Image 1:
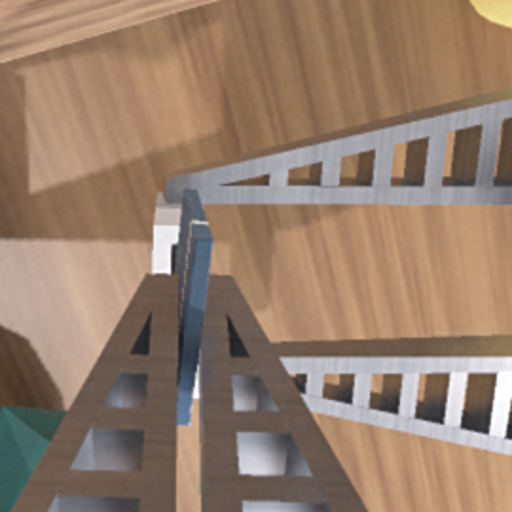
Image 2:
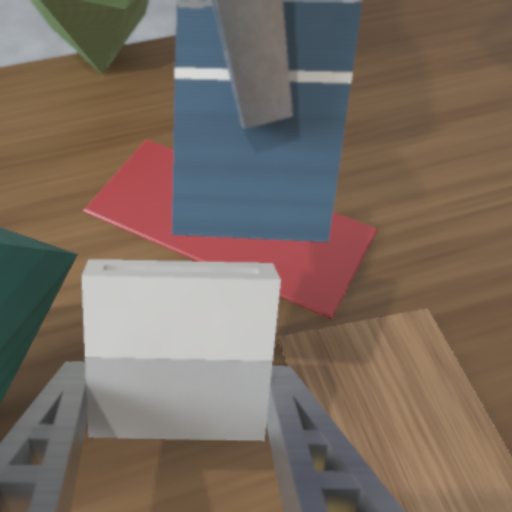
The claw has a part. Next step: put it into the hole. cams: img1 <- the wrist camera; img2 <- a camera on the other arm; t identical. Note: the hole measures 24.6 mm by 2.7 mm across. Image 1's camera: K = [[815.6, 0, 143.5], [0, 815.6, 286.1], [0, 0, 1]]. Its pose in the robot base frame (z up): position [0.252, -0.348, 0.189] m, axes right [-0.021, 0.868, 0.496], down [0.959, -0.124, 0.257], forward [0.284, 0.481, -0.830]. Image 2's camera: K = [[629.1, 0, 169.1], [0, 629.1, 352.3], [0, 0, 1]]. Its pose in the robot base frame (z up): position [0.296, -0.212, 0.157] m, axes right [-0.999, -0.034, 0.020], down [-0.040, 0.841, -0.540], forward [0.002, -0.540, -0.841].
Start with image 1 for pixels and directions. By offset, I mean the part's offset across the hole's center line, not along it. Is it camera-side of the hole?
Yes.
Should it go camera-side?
No.
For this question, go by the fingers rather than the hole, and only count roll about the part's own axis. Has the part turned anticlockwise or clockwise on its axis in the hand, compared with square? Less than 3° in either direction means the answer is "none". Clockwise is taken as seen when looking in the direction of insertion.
clockwise
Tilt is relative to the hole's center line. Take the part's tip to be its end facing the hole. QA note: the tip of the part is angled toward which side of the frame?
Left
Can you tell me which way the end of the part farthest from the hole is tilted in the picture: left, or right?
Right
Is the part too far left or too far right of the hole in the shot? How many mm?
Right, 0.6 mm
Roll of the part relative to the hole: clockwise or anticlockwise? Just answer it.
clockwise
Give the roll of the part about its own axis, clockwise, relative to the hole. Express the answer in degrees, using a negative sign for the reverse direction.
5
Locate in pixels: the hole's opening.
(177, 314)
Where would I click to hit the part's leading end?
(181, 263)
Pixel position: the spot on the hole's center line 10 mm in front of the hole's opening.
(177, 335)
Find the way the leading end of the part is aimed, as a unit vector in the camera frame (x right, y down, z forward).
[0.00, -0.30, 0.95]
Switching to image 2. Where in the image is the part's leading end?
(249, 237)
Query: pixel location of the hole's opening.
(180, 269)
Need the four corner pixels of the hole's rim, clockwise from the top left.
(104, 265), (257, 268), (259, 273), (102, 270)
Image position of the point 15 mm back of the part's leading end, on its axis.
(257, 135)
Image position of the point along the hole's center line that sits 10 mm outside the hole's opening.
(182, 206)
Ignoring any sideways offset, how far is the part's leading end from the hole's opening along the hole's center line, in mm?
5.5 mm
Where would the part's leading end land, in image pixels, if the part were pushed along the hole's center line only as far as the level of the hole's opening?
(246, 271)
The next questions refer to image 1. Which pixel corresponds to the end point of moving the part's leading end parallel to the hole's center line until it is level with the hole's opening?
(181, 254)
